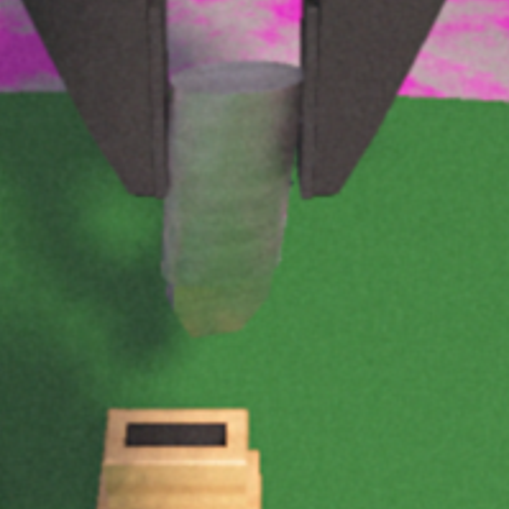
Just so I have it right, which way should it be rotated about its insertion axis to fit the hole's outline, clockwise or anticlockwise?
Clockwise
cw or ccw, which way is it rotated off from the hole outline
ccw
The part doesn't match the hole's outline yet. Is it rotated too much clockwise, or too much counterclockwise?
It's rotated too much counterclockwise.
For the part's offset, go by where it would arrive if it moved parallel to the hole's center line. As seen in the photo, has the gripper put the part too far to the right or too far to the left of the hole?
It has put it too far to the right.
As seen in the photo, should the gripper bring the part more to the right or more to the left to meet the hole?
It should bring it more to the left.
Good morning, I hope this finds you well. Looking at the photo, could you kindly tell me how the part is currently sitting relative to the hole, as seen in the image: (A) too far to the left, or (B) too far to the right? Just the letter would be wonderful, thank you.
B
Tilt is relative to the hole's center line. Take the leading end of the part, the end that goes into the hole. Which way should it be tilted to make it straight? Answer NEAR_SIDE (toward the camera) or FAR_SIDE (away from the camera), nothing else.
NEAR_SIDE
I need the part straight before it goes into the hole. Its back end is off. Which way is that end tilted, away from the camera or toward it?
Toward the camera.
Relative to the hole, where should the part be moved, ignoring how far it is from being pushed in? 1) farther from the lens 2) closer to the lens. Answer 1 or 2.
2
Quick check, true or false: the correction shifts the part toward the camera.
True
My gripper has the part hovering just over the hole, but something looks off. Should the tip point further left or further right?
Further right.
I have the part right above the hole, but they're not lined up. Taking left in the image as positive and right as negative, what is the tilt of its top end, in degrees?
-5°
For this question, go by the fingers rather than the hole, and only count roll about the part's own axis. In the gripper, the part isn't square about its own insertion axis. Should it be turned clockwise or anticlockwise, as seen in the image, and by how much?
clockwise, 18°
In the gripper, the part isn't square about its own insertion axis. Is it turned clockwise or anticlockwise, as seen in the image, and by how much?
anticlockwise, 18°
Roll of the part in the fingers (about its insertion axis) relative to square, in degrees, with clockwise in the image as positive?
-18°
